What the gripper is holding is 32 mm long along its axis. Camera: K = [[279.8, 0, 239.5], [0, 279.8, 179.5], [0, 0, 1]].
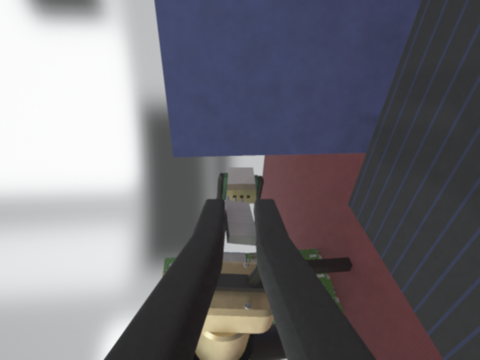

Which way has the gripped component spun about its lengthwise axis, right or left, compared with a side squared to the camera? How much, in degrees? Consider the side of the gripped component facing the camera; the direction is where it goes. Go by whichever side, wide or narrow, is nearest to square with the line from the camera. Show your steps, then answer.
Across its tip, its midline runs from [226, 197] to [242, 199]
Square to the camera, that would run from [226, 199] to [242, 196]
So it's rolled about 21° right
=> right, 21°
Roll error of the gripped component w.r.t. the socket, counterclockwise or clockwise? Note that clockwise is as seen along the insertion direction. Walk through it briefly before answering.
Across its tip, its midline runs from [226, 197] to [242, 199]
Matched to the socket, that would run from [226, 198] to [243, 197]
So it's rolled about 12° clockwise
=> clockwise
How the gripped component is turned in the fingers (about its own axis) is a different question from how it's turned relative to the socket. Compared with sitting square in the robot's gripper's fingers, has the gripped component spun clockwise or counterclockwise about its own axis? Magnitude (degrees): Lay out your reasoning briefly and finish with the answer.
Across its tip, its midline runs from [226, 197] to [242, 199]
Square in the fingers, that would run from [226, 198] to [243, 197]
So it's rolled about 12° clockwise
=> clockwise, 12°
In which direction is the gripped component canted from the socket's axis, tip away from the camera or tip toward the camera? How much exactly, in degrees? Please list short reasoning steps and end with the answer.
If it were straight, the gripped component would be seen about 28° from end-on
It's seen about 31° from end-on
Its rear end leans 31 - 28 = 3° away from the camera, so its tip points toward the camera
=> toward, 3°
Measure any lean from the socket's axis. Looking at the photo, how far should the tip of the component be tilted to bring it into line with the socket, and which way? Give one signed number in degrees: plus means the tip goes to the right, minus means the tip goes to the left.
6°
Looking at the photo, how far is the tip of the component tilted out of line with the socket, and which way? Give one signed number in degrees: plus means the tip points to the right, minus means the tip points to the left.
-6°
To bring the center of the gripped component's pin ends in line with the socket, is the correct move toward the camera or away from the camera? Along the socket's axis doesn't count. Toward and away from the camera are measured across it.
away
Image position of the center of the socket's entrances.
[241, 197]
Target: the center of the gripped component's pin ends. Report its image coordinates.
[234, 198]
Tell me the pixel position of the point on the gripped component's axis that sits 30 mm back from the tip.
[242, 236]
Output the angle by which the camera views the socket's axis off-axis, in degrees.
28°
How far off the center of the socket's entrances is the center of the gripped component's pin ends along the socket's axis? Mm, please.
4.4 mm
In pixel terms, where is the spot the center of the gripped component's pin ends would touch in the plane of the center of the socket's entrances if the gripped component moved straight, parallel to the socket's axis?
[234, 194]
